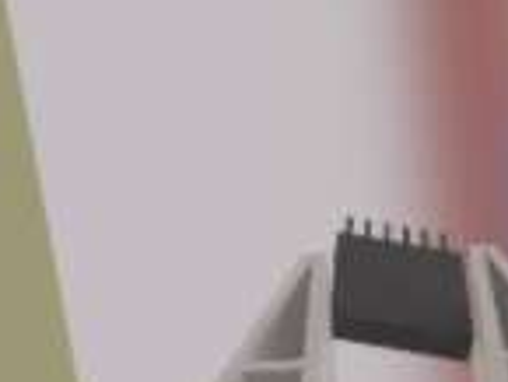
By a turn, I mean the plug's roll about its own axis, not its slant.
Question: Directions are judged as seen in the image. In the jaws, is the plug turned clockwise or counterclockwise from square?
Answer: clockwise
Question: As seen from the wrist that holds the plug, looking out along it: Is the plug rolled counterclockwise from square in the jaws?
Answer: no
